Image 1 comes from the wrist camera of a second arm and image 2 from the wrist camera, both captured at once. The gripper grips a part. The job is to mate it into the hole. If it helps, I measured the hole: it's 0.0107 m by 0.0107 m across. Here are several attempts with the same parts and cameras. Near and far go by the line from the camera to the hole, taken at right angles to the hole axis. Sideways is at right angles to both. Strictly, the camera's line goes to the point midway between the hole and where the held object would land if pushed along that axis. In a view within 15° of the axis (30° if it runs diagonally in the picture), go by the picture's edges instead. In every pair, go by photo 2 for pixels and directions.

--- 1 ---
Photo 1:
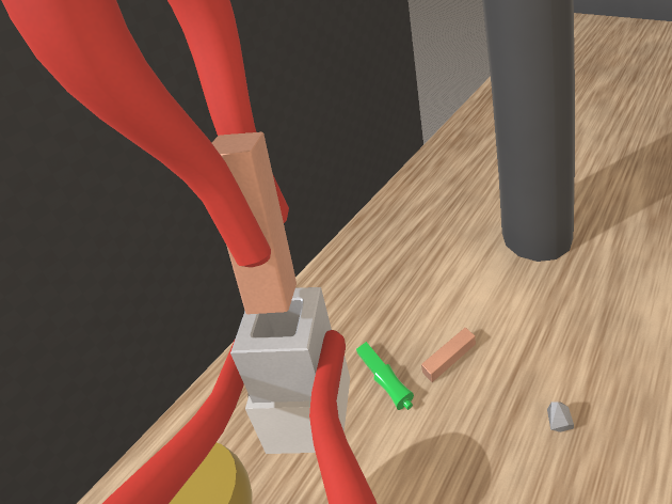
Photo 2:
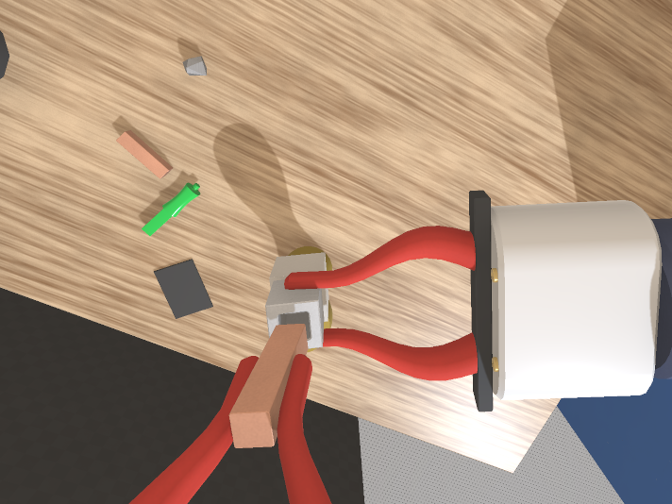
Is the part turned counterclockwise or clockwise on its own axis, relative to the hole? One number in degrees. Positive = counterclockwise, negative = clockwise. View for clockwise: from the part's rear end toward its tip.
+1.1
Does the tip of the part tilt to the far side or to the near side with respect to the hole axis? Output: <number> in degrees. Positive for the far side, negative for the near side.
-2.7
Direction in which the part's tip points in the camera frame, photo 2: [0.02, -0.20, 0.98]

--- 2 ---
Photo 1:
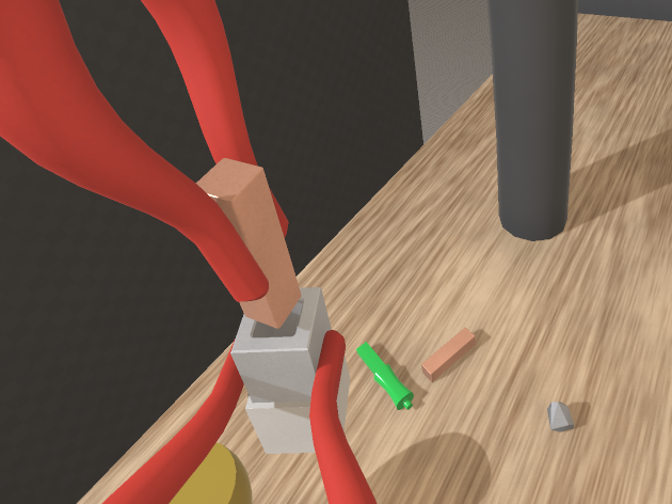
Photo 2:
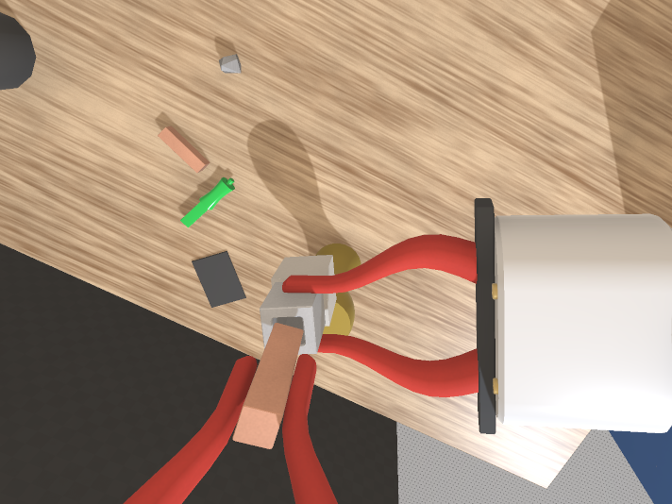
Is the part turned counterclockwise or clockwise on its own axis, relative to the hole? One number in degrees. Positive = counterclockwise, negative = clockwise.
-22.0
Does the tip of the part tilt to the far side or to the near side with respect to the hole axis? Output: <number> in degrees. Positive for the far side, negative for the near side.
+2.7
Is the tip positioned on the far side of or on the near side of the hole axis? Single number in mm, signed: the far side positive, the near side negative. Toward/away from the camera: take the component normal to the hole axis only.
0
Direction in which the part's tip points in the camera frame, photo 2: [-0.07, -0.17, 0.98]

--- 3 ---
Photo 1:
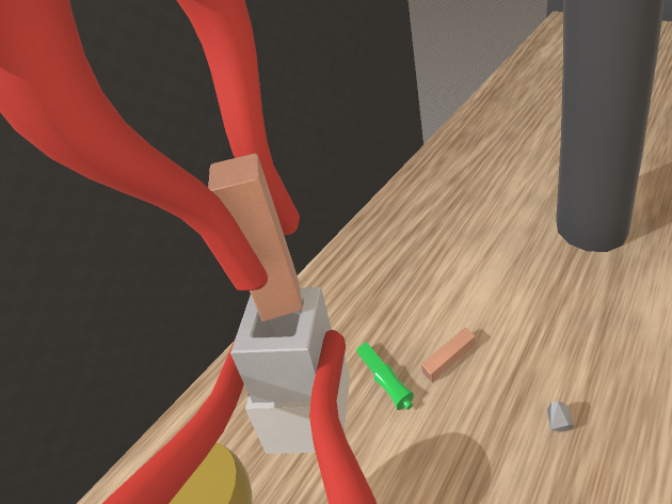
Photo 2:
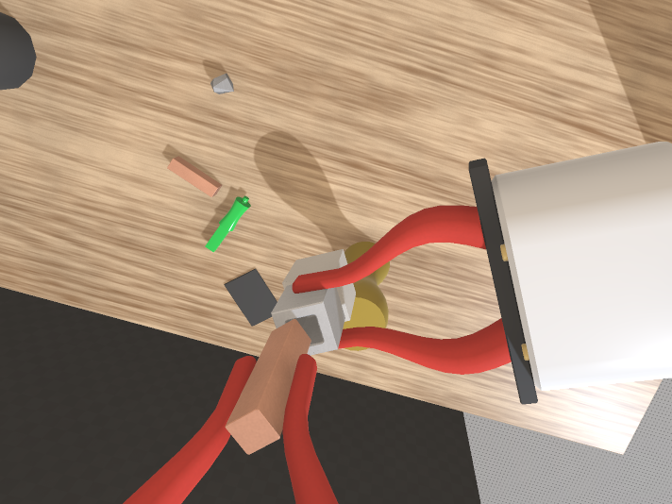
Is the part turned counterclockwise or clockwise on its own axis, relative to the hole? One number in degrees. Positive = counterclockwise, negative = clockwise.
+17.3
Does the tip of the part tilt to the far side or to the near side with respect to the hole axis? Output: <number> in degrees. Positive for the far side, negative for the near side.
-1.2
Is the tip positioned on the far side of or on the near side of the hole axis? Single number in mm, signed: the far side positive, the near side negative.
+3
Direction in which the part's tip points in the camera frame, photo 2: [0.01, -0.23, 0.97]

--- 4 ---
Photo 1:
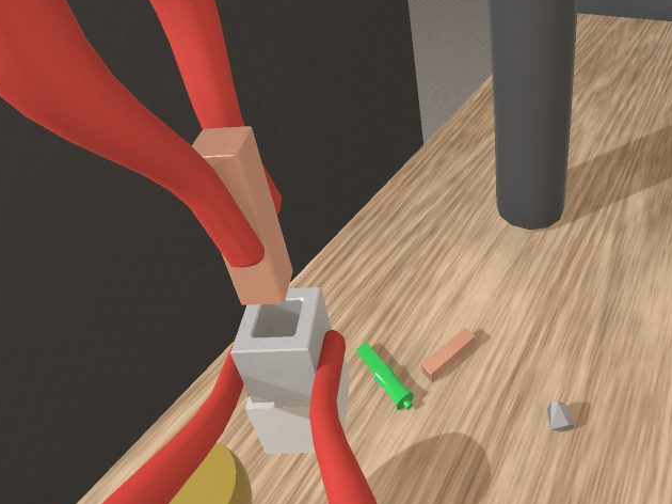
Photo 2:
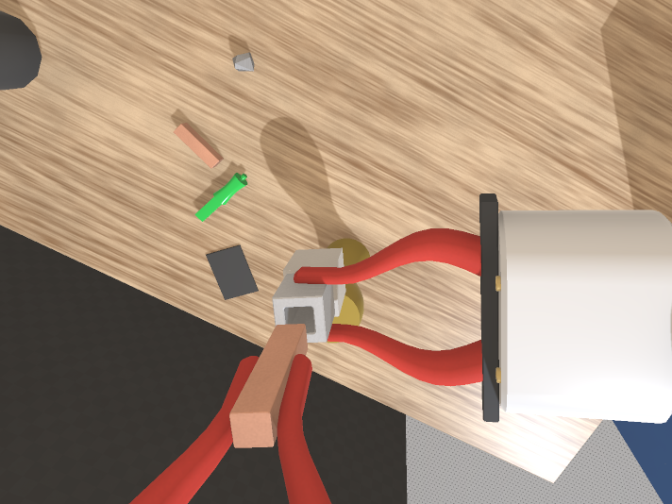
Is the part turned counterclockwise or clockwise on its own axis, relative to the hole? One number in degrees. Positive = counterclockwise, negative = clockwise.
0.0
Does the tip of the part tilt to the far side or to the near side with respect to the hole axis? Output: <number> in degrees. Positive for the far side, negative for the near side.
0.0
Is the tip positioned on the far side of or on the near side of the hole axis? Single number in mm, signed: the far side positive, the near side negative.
0
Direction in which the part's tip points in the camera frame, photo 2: [0.02, -0.20, 0.98]
